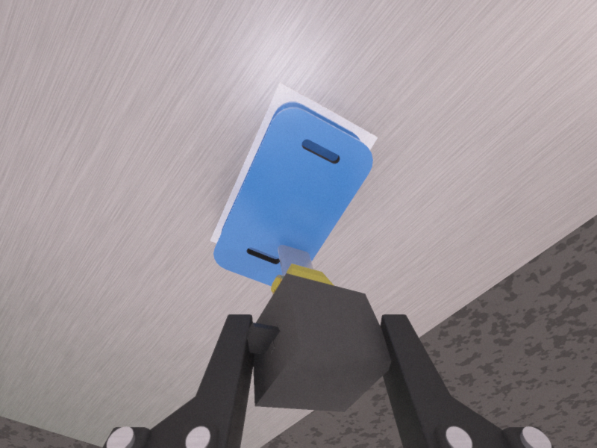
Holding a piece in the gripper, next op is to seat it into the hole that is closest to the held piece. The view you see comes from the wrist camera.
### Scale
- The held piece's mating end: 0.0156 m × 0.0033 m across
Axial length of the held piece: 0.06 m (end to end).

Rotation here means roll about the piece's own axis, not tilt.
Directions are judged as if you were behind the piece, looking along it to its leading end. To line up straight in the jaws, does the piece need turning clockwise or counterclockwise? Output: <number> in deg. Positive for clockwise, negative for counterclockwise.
-27.2
